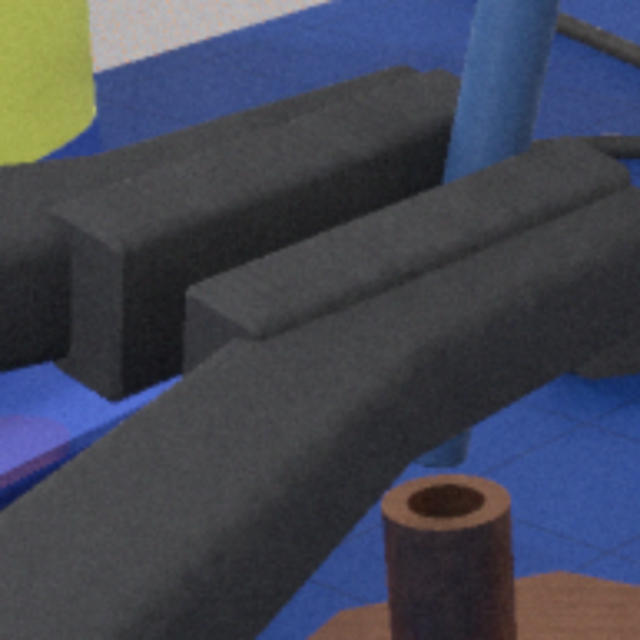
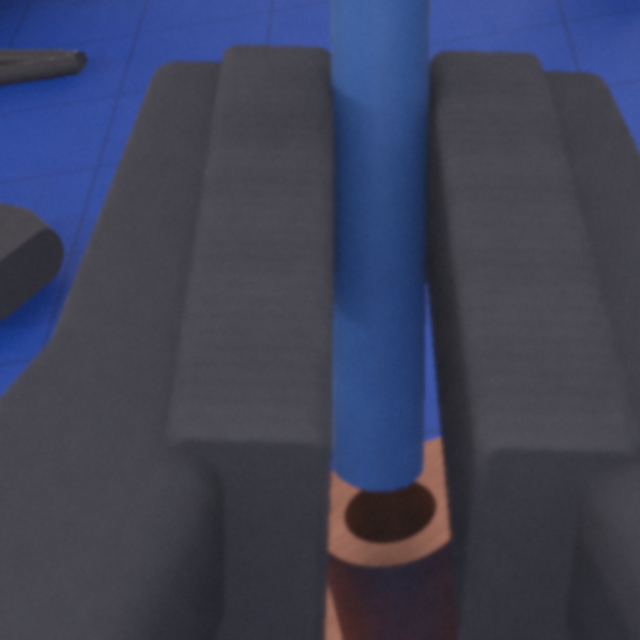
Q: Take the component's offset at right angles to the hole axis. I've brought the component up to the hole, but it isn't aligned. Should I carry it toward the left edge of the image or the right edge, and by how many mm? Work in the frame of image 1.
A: The right edge, 1.1 mm

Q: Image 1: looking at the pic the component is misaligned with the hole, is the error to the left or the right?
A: to the left

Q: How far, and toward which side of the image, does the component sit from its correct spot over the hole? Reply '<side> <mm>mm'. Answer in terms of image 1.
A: left 1.1mm

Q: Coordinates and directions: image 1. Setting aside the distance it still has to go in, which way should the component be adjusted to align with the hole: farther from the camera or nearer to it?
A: Farther

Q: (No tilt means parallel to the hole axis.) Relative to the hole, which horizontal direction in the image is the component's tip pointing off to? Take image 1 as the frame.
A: Left

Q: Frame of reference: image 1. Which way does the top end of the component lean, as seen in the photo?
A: Right
